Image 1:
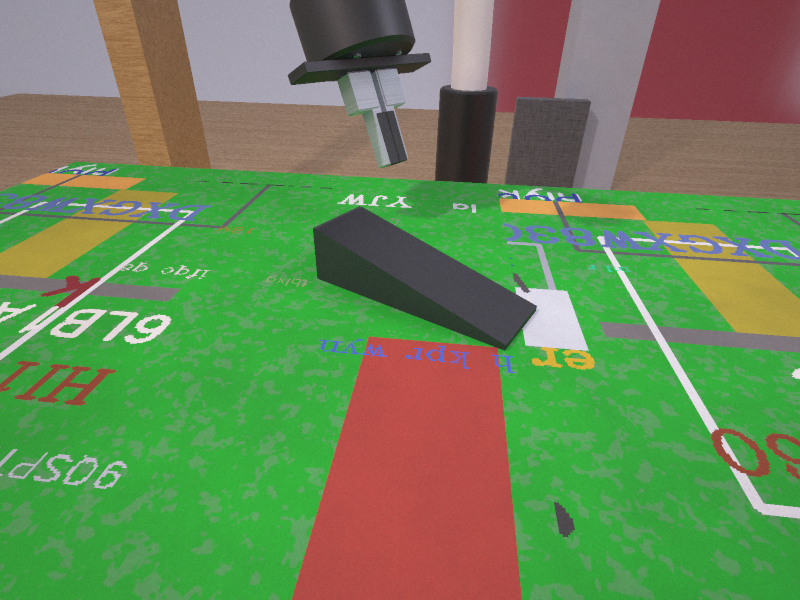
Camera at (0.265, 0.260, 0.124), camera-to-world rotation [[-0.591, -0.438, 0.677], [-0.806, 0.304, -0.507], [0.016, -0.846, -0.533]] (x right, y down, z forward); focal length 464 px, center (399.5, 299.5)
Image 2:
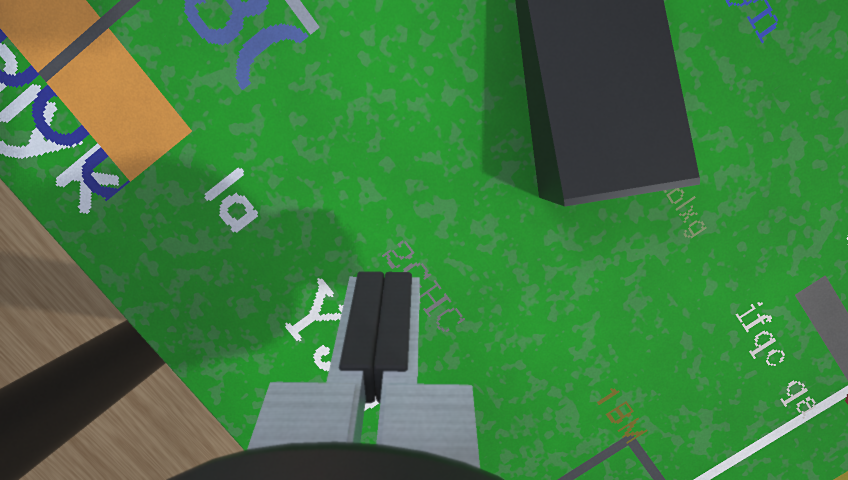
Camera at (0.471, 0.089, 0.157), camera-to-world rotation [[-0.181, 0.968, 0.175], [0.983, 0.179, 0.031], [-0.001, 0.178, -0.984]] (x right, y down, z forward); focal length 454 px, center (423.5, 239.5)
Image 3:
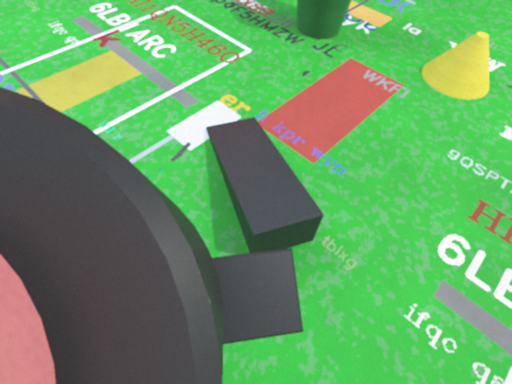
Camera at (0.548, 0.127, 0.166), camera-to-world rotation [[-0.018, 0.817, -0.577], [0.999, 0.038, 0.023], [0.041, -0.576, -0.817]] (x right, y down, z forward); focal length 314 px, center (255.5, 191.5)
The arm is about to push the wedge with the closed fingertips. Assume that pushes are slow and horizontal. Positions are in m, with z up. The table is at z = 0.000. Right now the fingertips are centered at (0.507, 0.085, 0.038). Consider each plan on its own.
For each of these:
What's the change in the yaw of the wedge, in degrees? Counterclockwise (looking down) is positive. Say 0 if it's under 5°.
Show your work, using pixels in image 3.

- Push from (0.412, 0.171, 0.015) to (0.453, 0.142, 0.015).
Center of mass: (261, 186)
Path: (319, 156) to (274, 209)
Looking along the push, its line passes 0.017 m left of the center of mass.
Pushing on the left turns it clockwise.
Answer: -25

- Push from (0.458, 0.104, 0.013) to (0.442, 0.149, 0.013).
Center of mass: (261, 186)
Path: (207, 216) to (285, 195)
Looking along the push, its line passes 0.012 m right of the center of mass.
Pushing on the right turns it counterclockwise.
Answer: 32

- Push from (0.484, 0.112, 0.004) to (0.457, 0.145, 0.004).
Center of mass: (261, 186)
Path: (218, 266) to (277, 224)
Looking along the push, its line passes 0.024 m right of the center of mass.
Pushing on the right turns it counterclockwise.
Answer: 26
